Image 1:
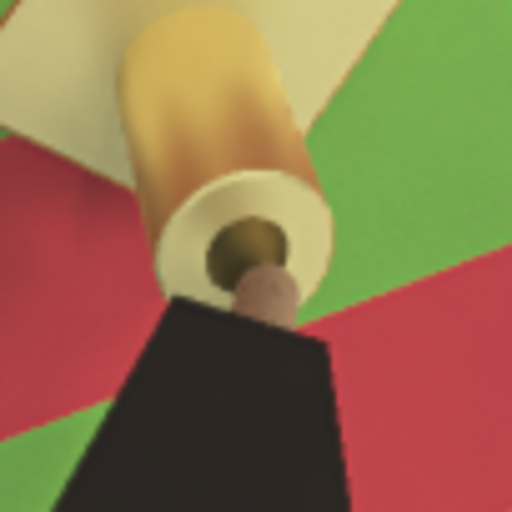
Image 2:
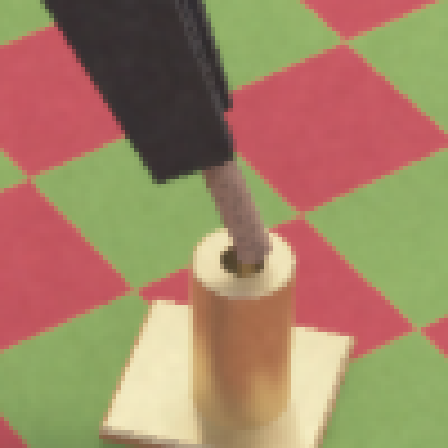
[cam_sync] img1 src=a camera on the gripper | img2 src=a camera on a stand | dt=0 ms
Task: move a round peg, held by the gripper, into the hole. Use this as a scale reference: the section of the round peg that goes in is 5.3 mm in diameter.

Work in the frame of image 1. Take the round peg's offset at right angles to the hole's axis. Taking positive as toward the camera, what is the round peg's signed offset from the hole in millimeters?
-2.3 mm

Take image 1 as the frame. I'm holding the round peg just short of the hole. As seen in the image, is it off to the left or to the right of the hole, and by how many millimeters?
To the right, 0.7 mm

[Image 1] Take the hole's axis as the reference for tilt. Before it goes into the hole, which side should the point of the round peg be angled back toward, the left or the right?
It should be angled back toward the left.
